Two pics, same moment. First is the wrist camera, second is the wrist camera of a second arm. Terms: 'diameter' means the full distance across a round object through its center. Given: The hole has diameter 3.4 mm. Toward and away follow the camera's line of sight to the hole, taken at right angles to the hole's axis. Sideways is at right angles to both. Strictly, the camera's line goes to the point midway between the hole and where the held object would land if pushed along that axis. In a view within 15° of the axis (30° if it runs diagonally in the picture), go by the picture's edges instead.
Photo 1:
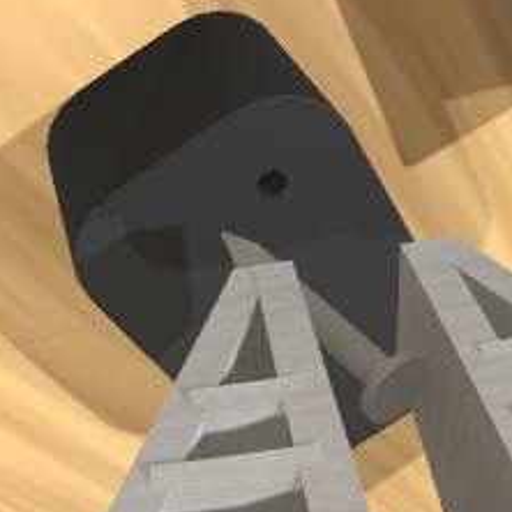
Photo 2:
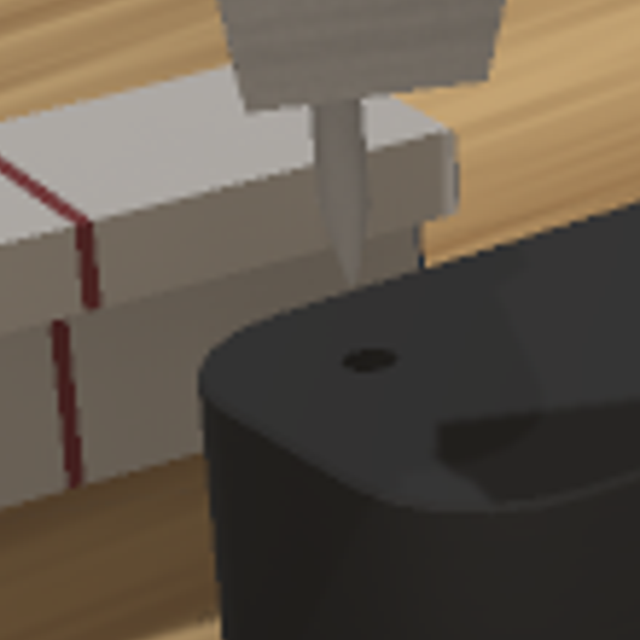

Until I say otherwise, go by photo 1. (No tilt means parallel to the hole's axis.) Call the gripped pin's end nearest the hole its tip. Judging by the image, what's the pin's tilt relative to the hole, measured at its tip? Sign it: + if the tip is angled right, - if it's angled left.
-15°
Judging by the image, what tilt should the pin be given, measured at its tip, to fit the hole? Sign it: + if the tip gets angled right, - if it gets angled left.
15°
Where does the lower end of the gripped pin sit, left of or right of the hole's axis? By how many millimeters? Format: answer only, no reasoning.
6.9 mm left
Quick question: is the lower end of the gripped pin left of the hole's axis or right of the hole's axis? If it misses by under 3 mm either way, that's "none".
left
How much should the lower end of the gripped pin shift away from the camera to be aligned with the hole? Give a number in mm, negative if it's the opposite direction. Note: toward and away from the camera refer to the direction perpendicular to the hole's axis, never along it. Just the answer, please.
4.1
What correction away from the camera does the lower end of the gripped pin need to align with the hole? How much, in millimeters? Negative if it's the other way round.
4.1
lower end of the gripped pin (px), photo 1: (223, 233)
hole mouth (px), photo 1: (272, 183)
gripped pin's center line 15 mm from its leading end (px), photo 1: (316, 317)
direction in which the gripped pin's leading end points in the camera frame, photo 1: [-0.57, -0.43, 0.70]
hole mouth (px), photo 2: (369, 360)
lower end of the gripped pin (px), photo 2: (352, 284)
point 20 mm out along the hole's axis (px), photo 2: (344, 48)
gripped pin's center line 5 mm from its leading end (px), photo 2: (344, 198)
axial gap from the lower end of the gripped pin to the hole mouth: 8.3 mm
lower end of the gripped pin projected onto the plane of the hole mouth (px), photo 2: (362, 414)
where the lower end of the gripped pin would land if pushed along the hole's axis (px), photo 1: (200, 189)
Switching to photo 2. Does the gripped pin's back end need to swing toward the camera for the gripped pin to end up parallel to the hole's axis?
yes
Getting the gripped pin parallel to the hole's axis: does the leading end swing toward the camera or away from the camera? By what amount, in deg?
16 degrees away
